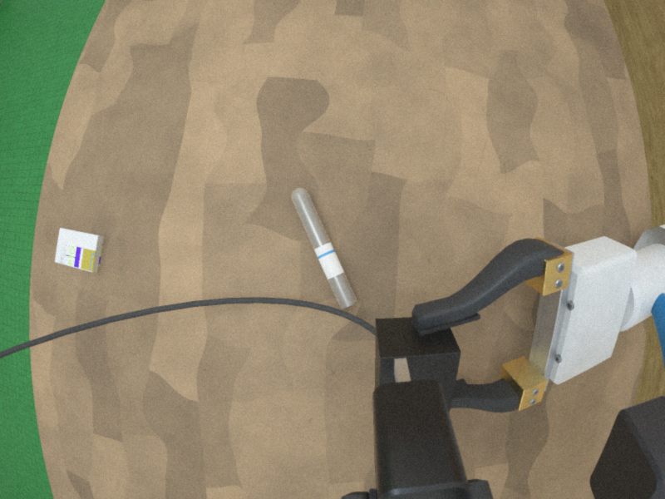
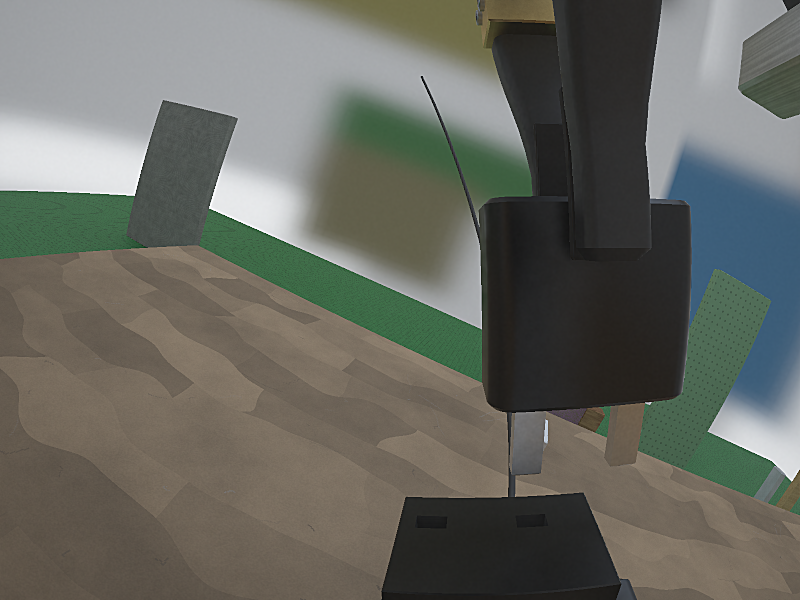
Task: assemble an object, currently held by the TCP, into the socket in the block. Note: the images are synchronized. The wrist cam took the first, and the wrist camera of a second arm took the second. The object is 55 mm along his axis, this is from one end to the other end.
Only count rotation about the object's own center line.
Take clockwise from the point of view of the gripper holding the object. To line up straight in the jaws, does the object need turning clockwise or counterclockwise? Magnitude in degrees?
0 degrees
